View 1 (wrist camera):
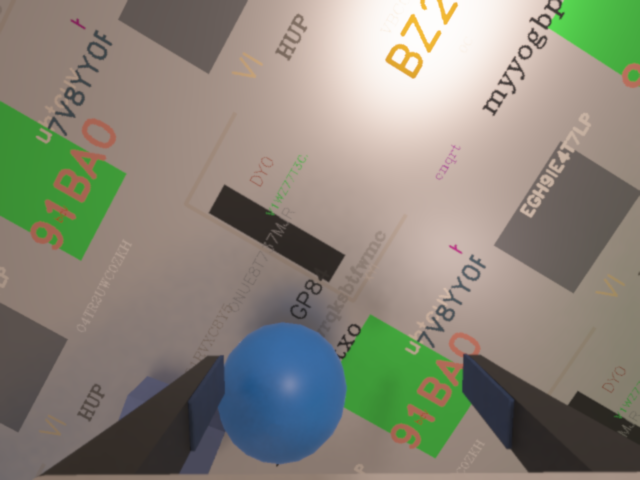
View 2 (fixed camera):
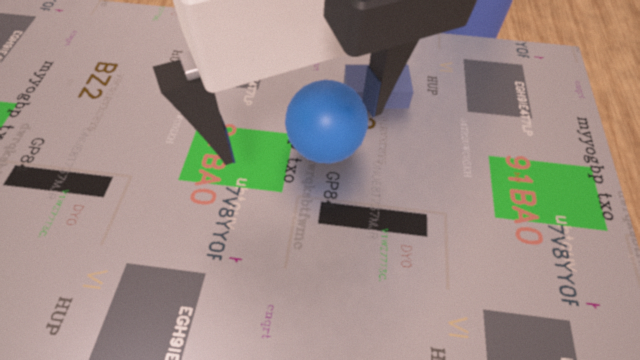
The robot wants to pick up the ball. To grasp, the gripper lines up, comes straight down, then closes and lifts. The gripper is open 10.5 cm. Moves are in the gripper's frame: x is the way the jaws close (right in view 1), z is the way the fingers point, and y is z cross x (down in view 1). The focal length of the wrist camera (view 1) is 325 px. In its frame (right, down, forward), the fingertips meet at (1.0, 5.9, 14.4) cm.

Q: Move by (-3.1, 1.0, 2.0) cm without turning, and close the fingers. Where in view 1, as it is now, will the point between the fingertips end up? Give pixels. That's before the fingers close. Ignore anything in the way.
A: (279, 371)

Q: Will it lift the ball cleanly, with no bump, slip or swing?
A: Yes.

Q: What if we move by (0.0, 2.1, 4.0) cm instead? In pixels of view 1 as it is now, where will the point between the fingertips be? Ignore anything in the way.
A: (338, 373)

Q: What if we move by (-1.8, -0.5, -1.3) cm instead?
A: (300, 378)

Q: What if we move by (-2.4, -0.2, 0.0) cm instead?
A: (288, 370)

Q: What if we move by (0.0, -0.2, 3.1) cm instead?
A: (339, 341)
